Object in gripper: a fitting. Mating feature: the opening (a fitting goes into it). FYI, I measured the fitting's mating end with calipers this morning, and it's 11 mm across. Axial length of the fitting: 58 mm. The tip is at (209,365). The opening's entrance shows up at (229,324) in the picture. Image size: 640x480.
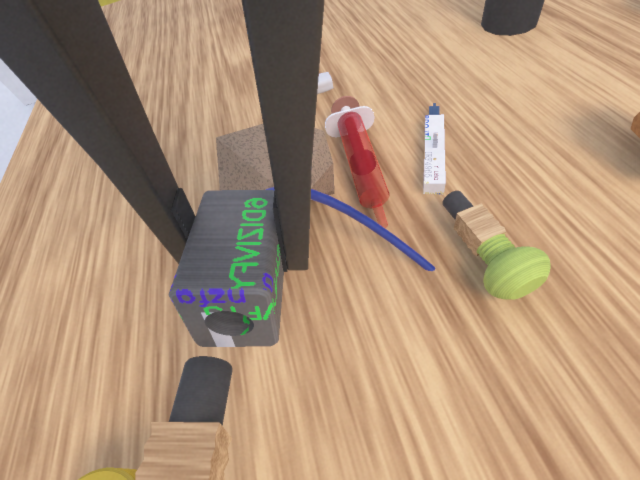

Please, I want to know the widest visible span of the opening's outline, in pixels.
50 px

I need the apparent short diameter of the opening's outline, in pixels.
24 px

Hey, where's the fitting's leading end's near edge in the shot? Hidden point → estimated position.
(210,356)

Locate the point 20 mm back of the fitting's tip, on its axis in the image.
(186,465)

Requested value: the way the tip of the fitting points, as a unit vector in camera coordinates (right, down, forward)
[0.01, -0.75, 0.66]

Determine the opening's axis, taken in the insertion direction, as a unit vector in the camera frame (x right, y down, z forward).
[-0.01, -0.73, 0.69]

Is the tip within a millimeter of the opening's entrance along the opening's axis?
no

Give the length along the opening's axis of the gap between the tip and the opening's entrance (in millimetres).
9.2 mm

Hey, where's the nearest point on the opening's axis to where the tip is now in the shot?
(222,359)

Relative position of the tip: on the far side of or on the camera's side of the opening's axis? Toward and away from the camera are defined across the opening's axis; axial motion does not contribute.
far side

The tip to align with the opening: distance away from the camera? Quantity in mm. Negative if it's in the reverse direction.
-3.8

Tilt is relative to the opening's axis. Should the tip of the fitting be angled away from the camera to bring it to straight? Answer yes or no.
yes

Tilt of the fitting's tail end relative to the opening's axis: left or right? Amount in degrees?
left, 1°
